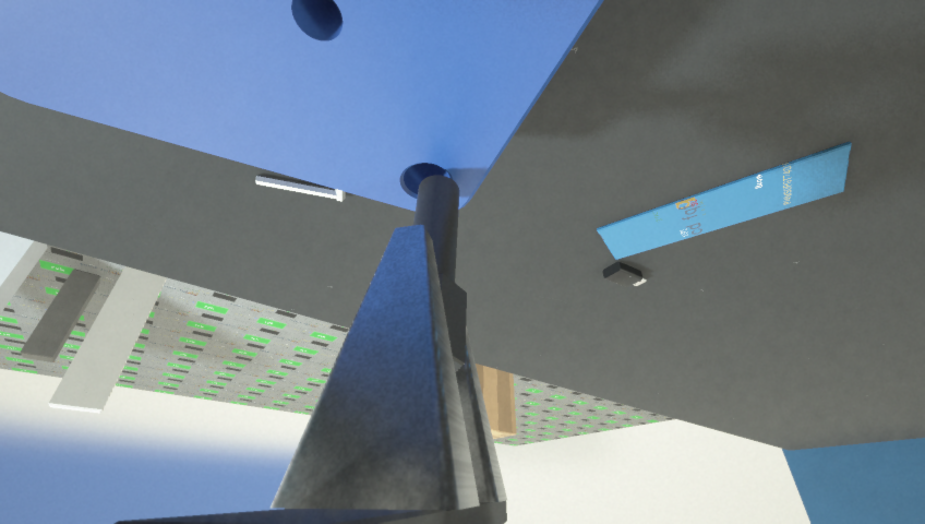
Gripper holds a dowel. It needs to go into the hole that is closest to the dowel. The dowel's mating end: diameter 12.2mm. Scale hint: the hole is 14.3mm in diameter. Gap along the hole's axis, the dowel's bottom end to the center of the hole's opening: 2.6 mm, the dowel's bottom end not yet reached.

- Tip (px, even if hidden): [439, 189]
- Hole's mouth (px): [426, 182]
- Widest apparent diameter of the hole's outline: 47 px
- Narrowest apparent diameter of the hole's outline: 33 px
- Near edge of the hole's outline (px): [427, 165]
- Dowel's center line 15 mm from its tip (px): [435, 225]
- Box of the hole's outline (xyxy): [403, 165, 450, 198]
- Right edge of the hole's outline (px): [450, 184]
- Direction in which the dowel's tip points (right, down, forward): [0.03, -0.78, 0.62]
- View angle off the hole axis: 46 degrees
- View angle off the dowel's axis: 41 degrees
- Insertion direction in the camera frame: [0.01, -0.84, 0.55]
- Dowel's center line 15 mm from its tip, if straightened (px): [437, 229]
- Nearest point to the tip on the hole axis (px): [426, 189]
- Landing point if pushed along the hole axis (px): [439, 183]
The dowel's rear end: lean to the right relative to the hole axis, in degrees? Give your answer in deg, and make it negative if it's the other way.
-2
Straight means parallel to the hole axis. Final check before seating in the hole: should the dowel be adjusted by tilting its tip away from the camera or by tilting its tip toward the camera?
It should be adjusted by tilting its tip 5° toward the camera.
